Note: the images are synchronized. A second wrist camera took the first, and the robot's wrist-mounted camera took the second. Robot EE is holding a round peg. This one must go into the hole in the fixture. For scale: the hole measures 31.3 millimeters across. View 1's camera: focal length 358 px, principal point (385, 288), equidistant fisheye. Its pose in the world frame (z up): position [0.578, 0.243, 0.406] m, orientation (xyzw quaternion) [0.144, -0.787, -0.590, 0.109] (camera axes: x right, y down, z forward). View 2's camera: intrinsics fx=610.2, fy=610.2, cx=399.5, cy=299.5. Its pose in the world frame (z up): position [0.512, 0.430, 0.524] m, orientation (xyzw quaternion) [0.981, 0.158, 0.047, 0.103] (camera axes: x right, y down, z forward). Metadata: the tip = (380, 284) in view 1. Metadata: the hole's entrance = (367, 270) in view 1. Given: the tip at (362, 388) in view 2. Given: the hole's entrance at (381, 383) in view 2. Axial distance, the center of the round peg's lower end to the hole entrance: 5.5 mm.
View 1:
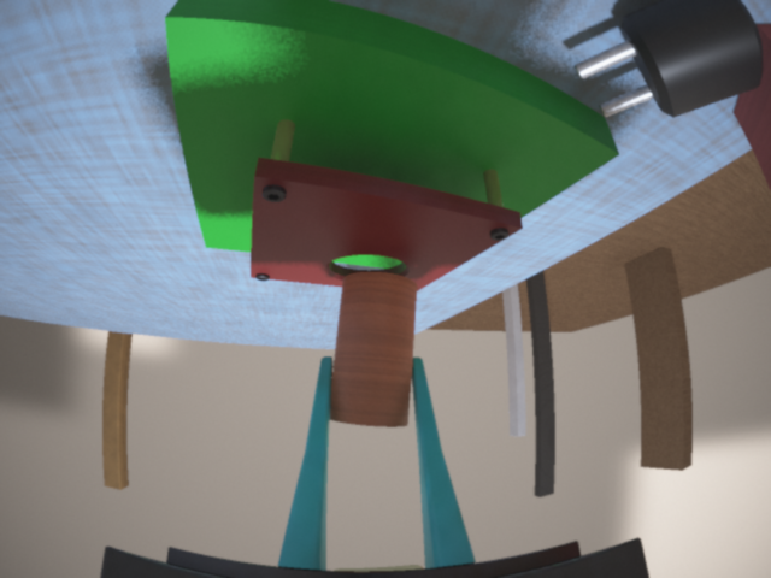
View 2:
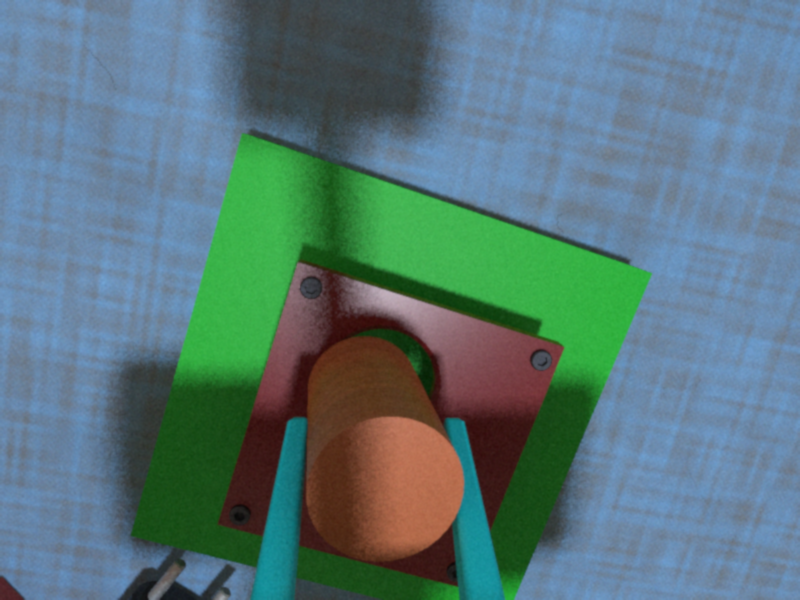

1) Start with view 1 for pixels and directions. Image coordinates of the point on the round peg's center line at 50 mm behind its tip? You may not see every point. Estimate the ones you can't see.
(369, 410)

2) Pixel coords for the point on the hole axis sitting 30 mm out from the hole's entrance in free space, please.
(366, 344)

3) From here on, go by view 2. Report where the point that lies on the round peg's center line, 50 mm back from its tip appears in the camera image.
(383, 478)

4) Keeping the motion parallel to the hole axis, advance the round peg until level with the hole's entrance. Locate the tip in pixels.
(362, 381)

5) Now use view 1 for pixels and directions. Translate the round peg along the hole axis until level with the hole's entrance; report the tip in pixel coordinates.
(380, 271)

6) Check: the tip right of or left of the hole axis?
right

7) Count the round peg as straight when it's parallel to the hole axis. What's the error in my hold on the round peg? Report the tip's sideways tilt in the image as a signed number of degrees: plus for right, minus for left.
5°

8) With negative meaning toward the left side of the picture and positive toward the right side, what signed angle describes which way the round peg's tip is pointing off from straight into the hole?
+5°

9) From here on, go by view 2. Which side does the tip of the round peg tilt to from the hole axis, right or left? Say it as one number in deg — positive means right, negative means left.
-5

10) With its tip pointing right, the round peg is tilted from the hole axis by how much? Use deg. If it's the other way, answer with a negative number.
-5
